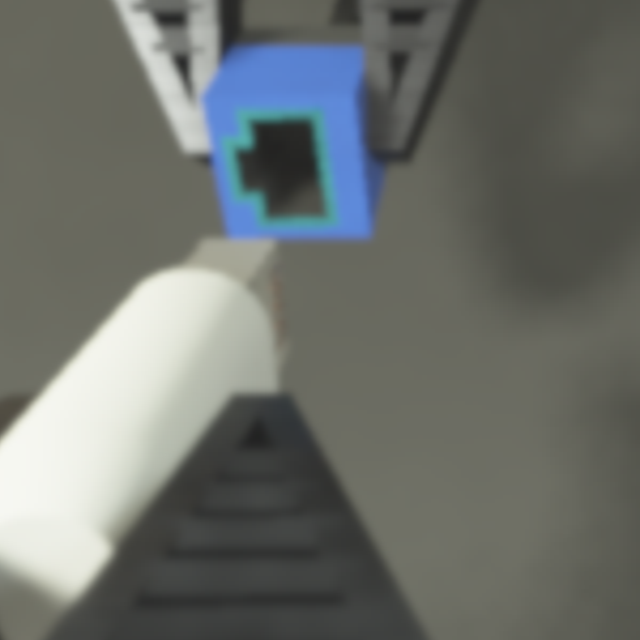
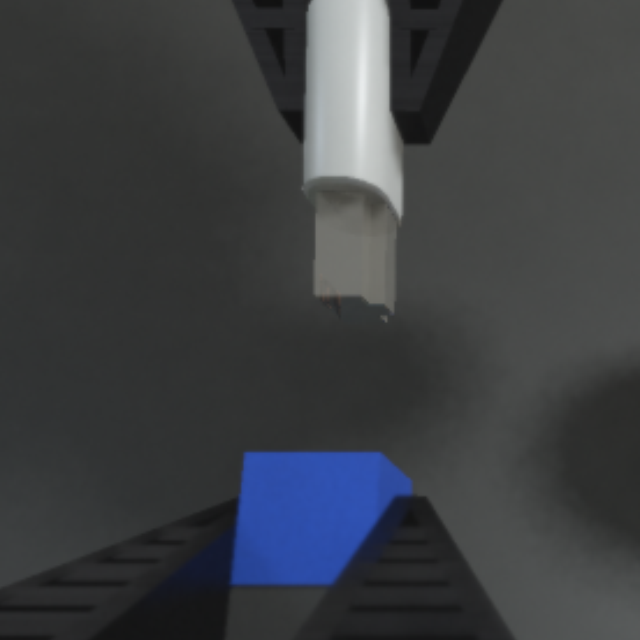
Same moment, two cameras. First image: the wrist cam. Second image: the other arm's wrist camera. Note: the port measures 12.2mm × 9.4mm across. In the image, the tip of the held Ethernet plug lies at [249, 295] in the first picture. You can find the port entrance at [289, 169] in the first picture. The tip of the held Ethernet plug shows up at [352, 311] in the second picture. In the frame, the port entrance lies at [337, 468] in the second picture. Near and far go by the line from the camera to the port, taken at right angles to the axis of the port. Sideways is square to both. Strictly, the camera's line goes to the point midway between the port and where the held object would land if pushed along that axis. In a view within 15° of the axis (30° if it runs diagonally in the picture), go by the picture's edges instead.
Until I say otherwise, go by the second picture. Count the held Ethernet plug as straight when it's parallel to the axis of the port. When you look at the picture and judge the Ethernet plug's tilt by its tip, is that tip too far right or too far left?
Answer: The tip is too far right.
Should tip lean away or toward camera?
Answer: toward
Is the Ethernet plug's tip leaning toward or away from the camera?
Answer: It's leaning away from the camera.
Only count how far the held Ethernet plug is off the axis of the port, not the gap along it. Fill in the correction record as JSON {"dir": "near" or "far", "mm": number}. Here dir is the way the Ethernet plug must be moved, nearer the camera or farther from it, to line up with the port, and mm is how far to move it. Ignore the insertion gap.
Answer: {"dir": "near", "mm": 1.8}
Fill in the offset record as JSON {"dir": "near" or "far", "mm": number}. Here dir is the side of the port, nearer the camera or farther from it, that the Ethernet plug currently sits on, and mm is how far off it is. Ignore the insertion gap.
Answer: {"dir": "far", "mm": 1.8}
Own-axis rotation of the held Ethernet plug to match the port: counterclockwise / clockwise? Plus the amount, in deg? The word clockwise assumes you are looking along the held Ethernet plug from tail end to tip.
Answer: counterclockwise, 1°
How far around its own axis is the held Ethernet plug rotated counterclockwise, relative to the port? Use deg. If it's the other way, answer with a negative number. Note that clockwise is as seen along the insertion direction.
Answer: -1
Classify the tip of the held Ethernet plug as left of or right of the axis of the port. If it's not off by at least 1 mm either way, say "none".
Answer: none
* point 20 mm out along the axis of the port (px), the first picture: [253, 256]
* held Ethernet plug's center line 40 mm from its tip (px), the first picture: [100, 528]
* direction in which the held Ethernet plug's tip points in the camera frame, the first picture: [-0.02, -0.47, 0.88]
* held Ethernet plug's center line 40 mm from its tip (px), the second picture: [358, 48]
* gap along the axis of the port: 24.2 mm
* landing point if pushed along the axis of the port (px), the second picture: [341, 471]
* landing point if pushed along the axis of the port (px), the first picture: [292, 185]
